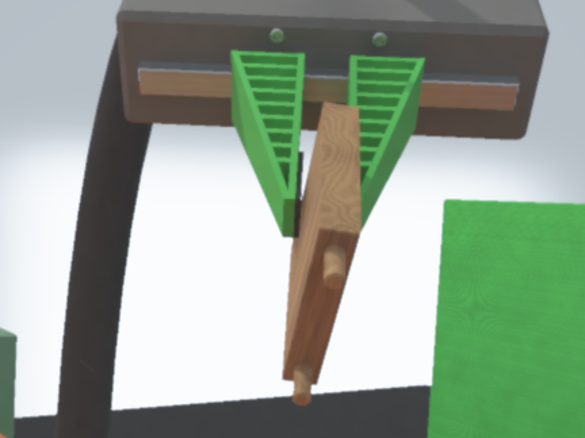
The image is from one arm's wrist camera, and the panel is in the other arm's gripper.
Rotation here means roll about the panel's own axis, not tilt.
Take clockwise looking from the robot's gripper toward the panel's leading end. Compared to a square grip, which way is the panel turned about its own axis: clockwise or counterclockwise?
counterclockwise
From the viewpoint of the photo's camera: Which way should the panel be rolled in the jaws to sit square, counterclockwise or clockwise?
counterclockwise
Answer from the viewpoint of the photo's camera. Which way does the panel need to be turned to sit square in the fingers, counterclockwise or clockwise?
counterclockwise
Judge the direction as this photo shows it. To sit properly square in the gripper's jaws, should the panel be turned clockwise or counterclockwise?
counterclockwise
